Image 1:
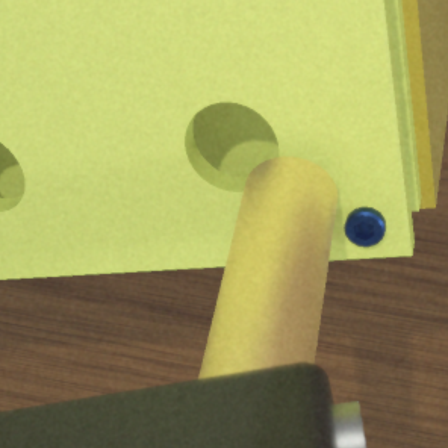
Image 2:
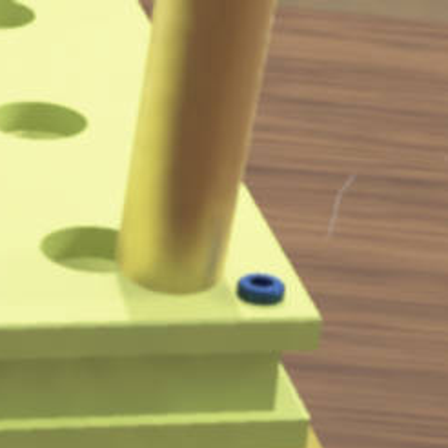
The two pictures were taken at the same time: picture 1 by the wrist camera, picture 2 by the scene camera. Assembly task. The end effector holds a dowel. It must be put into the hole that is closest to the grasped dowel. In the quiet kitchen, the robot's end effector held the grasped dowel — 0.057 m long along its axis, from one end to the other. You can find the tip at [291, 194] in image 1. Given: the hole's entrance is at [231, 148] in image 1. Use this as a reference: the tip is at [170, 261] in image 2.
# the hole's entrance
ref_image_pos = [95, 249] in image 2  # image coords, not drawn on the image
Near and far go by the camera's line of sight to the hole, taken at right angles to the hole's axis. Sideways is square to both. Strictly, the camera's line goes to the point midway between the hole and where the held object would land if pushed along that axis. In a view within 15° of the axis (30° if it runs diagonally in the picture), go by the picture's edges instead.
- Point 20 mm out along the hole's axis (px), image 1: [189, 230]
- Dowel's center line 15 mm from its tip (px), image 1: [274, 278]
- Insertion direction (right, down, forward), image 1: [0.22, -0.64, 0.74]
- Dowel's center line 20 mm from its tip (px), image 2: [196, 107]
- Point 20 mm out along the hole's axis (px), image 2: [108, 78]
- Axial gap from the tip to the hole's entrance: 1.4 mm
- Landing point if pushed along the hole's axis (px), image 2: [169, 273]
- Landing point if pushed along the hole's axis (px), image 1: [293, 188]

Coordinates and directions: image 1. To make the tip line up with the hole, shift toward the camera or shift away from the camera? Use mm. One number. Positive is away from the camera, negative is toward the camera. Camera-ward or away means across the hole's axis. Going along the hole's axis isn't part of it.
-1.6

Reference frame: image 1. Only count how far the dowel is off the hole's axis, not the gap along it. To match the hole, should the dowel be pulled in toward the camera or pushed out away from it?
Pulled in

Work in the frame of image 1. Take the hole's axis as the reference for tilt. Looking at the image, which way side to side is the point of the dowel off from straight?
Left

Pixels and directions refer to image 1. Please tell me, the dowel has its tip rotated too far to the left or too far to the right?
Too far to the left.

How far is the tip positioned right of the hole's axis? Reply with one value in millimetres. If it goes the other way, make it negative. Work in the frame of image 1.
9.3

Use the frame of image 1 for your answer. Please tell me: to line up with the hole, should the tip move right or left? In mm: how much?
9.3 mm left

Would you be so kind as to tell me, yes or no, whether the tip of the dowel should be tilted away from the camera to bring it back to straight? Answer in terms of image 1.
Yes

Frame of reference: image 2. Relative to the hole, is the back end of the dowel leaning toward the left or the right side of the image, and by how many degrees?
Toward the right side, 4 degrees

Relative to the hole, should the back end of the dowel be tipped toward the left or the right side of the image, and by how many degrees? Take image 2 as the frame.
Toward the left side, 4 degrees
